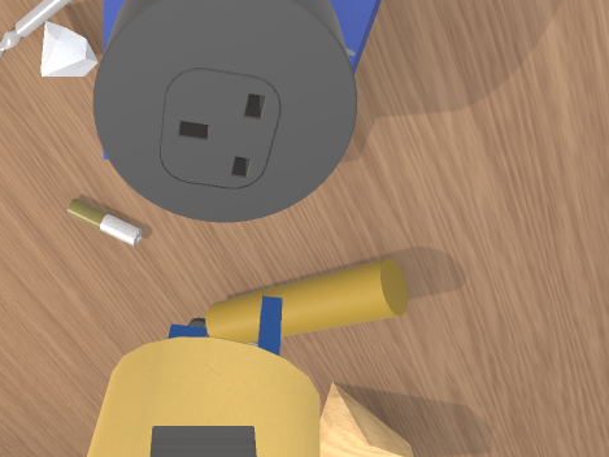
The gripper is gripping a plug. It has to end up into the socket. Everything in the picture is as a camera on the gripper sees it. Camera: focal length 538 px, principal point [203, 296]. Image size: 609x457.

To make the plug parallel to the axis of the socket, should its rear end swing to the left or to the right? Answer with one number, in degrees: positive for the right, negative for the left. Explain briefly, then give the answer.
Tip at [223, 333]
20 mm back along its center line: [212, 413]
If it were straight, that would be at [221, 415]
The difference has a component of 9.5 px to the left
At about 5.1 px/mm, that's 9.5 / 5.1 = 1.9 mm
Its rear end leans asin(1.9 / 20) = 5° that way, so its tip points to the right
Final answer: 5

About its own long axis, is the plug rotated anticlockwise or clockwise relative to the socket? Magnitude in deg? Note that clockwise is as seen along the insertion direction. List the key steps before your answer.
Across its tip, its midline runs from [171, 328] to [275, 339]
Matched to the socket, that would run from [172, 323] to [274, 343]
So it's rolled about 8° anticlockwise
Final answer: anticlockwise, 8 deg

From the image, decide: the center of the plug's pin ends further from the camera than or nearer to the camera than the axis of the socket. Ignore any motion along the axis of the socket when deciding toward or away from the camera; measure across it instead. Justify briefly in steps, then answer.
Tip at [223, 333], socket at [218, 134]
Gap along the axis ≈ 77.2 mm
Pushed straight in, it lands at [227, 137]
Its miss has a component of 3.2 px further from the camera
Scale that way ≈ 2.81 px/mm
Offset = 3.2 / 2.81 = 1.1 mm
Final answer: further

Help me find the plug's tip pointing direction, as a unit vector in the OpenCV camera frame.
[0.13, -0.74, 0.66]

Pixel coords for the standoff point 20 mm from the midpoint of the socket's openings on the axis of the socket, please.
[216, 172]

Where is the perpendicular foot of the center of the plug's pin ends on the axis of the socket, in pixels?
[209, 329]

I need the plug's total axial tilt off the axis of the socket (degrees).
5 deg
